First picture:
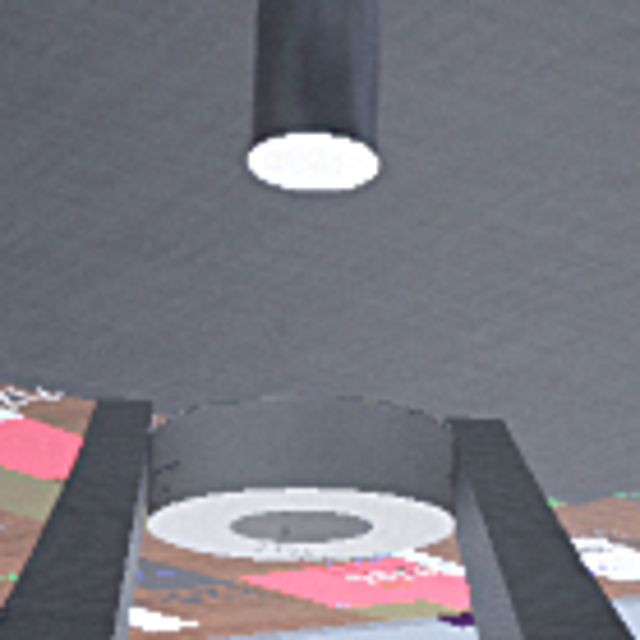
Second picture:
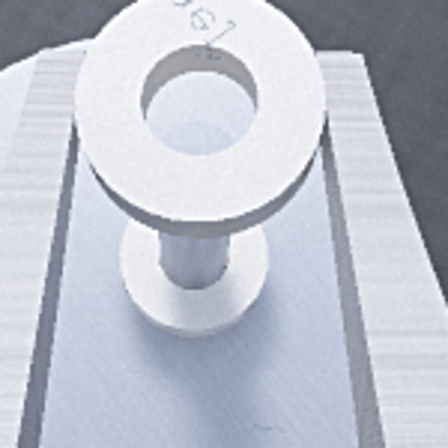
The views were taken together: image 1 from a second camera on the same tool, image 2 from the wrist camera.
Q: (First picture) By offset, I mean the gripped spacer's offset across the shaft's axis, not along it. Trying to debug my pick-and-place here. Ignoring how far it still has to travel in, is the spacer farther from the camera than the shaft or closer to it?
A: Closer
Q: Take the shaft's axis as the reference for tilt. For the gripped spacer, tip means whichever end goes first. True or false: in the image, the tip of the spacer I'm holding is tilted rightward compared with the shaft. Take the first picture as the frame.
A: False
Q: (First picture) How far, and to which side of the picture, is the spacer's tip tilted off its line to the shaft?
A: 2° to the left
